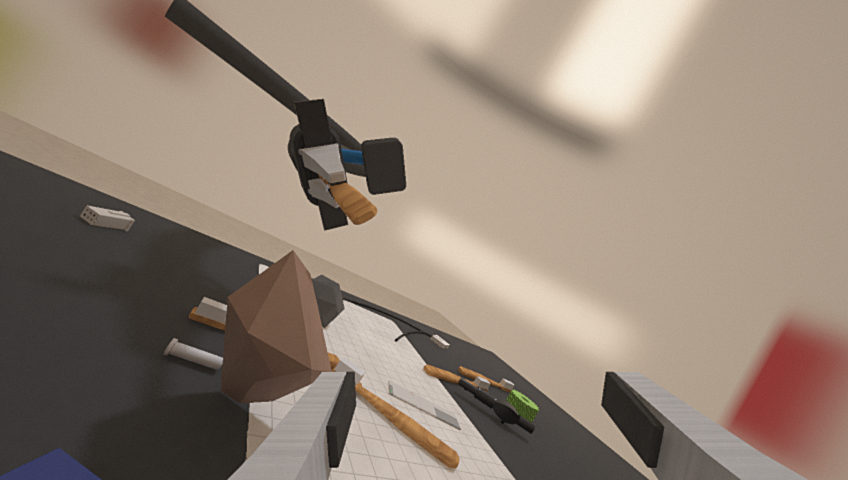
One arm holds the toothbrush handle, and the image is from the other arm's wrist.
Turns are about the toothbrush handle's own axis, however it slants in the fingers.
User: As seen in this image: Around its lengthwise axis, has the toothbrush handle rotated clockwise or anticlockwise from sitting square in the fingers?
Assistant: Anticlockwise
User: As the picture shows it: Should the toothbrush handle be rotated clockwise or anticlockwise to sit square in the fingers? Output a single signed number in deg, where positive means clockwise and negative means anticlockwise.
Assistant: 17
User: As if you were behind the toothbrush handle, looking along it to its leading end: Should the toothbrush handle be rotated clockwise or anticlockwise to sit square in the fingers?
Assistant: Anticlockwise
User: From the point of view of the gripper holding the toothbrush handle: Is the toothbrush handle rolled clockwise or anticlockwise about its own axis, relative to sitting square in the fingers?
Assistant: Clockwise
